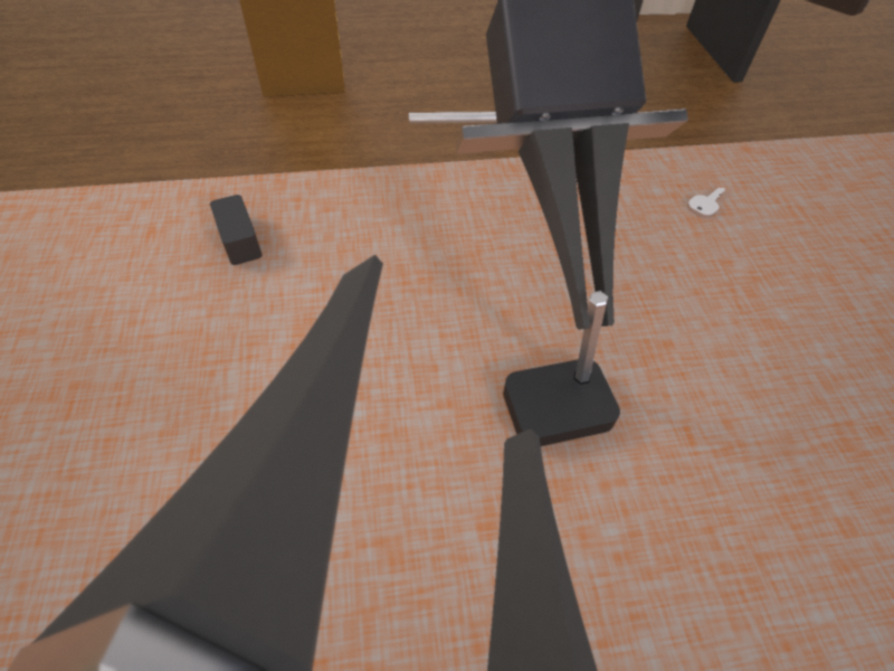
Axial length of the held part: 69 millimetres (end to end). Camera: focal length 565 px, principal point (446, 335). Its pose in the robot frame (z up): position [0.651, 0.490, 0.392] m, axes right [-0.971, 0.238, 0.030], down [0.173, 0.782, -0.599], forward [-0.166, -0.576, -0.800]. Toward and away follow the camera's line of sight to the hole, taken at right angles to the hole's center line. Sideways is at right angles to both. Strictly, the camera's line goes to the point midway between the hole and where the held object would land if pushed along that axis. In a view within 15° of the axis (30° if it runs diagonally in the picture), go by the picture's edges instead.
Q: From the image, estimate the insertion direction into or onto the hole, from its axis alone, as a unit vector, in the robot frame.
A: [0.00, 0.00, -1.00]

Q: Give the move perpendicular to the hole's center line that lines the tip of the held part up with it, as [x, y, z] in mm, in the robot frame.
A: [0.1, -0.1, 0.0]
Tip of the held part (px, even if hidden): (582, 376)

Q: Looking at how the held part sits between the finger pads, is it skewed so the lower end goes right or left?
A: Right

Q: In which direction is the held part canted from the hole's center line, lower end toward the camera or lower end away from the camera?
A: Away

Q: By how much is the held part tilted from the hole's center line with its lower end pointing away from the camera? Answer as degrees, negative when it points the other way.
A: 5
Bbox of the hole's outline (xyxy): [574, 370, 589, 383]

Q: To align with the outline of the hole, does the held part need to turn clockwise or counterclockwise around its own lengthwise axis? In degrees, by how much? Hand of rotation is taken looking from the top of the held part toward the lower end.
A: Counterclockwise, 4 deg
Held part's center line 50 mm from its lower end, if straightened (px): (605, 319)
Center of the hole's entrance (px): (582, 376)
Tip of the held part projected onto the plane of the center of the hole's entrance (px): (582, 376)
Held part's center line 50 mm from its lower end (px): (593, 322)

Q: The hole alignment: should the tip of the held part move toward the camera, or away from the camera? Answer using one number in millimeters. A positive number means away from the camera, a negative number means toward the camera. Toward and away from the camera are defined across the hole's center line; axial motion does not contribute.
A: 0

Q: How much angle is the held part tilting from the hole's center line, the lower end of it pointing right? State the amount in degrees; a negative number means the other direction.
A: 5

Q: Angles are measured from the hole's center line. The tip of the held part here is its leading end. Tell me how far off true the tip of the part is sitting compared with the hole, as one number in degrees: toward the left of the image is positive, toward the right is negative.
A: -5°

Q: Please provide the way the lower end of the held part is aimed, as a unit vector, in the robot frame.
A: [-0.13, 0.00, -0.99]
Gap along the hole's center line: 1 mm
